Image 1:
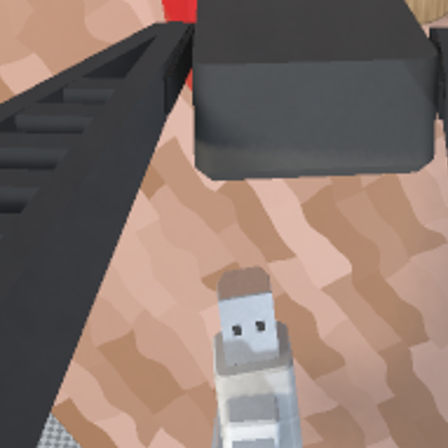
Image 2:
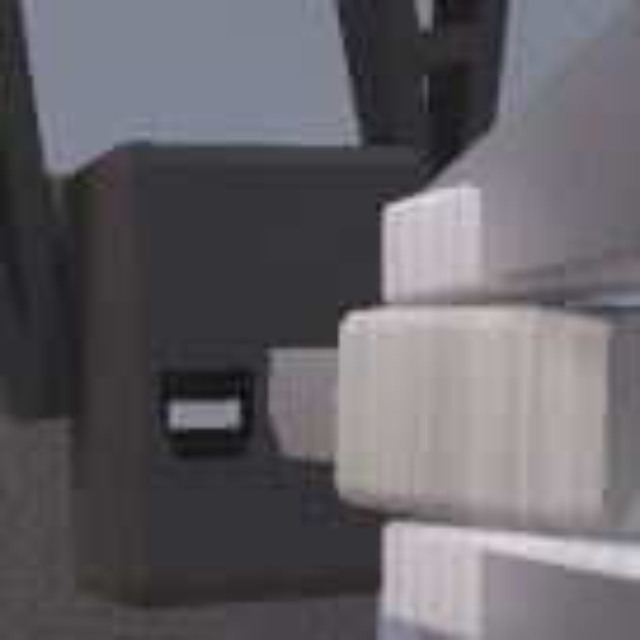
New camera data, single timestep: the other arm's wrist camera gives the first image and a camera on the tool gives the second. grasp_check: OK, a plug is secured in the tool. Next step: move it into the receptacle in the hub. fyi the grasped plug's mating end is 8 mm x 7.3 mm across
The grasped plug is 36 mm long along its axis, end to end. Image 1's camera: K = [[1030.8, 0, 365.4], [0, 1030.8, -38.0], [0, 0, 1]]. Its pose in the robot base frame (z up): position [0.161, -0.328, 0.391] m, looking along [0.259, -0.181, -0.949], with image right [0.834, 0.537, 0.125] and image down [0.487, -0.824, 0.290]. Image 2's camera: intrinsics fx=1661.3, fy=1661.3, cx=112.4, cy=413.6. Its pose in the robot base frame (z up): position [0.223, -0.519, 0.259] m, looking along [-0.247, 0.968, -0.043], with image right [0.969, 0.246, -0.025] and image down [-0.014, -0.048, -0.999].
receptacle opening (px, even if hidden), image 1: (253, 116)
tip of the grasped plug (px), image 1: (243, 281)
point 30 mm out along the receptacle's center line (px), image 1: (255, 301)
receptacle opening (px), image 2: (208, 414)
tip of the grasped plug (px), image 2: (318, 402)
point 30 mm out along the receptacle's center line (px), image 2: (365, 401)
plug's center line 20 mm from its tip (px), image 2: (494, 412)
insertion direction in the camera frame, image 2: [-0.29, 0.03, 0.96]
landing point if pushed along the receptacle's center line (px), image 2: (188, 413)
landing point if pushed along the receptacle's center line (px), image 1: (241, 117)
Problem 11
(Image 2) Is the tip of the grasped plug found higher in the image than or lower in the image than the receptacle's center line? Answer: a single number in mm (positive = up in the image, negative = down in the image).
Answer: +0.2
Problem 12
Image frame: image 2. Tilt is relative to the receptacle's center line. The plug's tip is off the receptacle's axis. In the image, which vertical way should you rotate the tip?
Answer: Down
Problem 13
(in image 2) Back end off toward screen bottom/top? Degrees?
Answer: Toward screen bottom, 4.1°
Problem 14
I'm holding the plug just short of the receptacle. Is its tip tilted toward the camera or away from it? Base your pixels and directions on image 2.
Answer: Toward the camera.
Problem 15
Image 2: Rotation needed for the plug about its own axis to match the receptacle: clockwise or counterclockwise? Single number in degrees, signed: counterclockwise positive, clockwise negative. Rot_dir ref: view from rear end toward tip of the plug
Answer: +2.3
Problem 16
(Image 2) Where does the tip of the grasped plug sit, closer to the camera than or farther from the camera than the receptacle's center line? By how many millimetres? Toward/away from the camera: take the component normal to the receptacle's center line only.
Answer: 1.7 mm closer
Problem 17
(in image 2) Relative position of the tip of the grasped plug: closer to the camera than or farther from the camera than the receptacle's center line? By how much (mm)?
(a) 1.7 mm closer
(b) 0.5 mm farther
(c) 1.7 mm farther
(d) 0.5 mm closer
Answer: a
